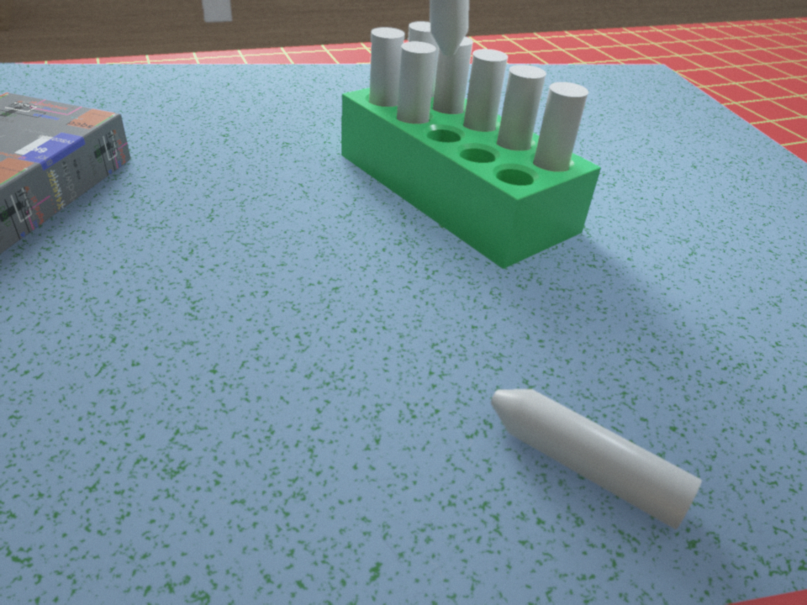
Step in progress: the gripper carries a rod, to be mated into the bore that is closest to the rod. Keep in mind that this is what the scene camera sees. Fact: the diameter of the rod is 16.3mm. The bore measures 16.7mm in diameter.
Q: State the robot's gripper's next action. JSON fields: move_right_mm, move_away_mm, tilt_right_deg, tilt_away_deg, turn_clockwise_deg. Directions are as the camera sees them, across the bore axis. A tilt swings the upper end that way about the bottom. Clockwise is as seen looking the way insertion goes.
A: {"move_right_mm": 2.0, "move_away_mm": 1.9, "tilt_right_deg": 6, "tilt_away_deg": -1, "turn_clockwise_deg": 0}
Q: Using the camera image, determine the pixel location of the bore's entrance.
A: (444, 133)
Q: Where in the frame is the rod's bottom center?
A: (448, 53)
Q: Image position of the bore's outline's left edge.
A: (426, 131)
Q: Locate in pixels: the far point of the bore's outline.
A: (444, 126)
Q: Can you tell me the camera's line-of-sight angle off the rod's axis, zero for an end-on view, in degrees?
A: 73
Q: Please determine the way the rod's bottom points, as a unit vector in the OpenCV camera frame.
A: [0.04, 0.79, 0.62]
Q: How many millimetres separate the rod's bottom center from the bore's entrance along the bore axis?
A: 37.8 mm
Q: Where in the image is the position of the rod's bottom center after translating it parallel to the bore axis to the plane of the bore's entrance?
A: (439, 134)
